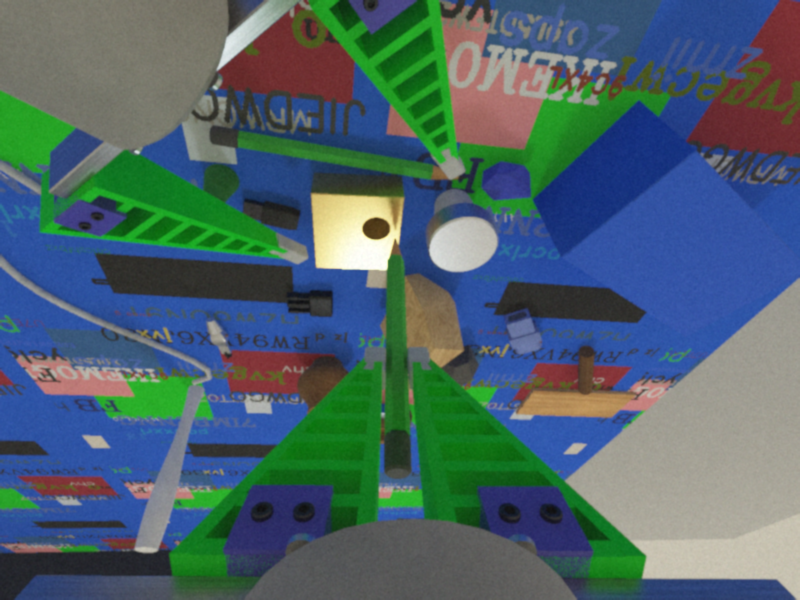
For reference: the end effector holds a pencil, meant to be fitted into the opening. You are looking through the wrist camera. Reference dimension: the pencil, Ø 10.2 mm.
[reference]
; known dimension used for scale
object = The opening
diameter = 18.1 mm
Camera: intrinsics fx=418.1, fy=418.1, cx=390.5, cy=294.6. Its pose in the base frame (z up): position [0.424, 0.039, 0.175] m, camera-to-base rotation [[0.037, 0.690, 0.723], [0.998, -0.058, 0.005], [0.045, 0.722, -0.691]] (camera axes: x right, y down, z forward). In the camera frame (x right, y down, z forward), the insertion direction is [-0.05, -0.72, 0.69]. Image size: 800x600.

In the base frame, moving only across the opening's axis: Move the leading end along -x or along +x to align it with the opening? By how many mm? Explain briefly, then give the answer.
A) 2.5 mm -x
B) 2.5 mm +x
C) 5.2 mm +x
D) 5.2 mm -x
Move right ≈ -11.5 mm, along [0.00, 1.00, 0.00]
Move to the far side ≈ -5.2 mm, along [1.00, 0.00, 0.00]
x: -11.5 × 0.0 + -5.2 × 1.0 = -5.2 mm
Answer: D
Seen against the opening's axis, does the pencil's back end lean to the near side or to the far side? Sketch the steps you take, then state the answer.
If it were straight, the pencil would be seen about 39° from end-on
It's seen about 34° from end-on
Its back end leans 39 - 34 = 5° to the near side, so its leading end points to the far side
Answer: Near side
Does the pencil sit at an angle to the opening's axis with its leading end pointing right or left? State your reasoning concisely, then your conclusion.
Leading end at (395, 238)
50 mm back along its center line: (395, 291)
If it were straight, that would be at (400, 296)
The difference has a component of 4.0 px left
At about 1.85 px/mm, that's 4.0 / 1.85 = 2.2 mm
Its back end leans asin(2.2 / 50) = 3° that way, so its leading end points right
Answer: Right
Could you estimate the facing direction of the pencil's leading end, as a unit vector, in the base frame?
[0.08, 0.04, -1.00]
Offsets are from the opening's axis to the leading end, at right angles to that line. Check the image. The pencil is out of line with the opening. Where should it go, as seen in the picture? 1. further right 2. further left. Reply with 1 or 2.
2
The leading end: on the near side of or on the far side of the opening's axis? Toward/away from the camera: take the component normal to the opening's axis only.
Far side
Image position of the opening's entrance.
(376, 229)
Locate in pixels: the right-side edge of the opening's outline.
(390, 228)
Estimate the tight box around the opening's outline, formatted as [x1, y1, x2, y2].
[361, 217, 390, 240]
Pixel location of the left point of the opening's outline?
(361, 229)
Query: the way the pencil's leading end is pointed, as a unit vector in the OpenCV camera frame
[0.00, -0.67, 0.75]
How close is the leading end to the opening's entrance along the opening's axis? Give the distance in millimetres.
3.9 mm
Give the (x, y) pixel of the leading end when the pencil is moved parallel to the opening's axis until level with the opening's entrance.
(394, 234)
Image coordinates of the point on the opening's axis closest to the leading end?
(376, 232)
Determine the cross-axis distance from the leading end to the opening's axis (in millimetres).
12.7
